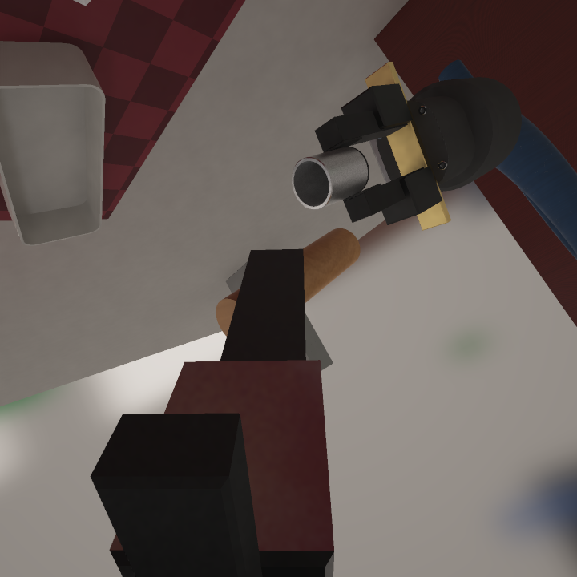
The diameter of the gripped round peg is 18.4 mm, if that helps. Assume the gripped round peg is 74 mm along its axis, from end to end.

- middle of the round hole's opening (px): (310, 184)
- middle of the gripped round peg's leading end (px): (342, 247)
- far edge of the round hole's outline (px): (296, 192)
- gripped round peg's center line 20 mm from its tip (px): (320, 263)
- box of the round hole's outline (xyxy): [293, 161, 328, 206]
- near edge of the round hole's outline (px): (326, 175)
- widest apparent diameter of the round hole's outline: 46 px
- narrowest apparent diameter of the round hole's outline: 34 px
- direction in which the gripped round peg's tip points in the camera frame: [0.57, -0.42, 0.71]
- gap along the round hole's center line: 2.3 mm
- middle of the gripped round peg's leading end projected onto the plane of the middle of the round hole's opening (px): (345, 245)
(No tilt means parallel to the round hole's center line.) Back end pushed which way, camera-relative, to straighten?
Away from the camera.
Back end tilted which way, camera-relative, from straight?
Toward the camera.
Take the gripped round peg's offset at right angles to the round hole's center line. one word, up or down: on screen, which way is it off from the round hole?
down
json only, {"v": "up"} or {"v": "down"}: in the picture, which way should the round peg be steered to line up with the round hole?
{"v": "up"}
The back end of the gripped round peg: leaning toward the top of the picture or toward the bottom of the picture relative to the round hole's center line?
down
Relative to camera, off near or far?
Near
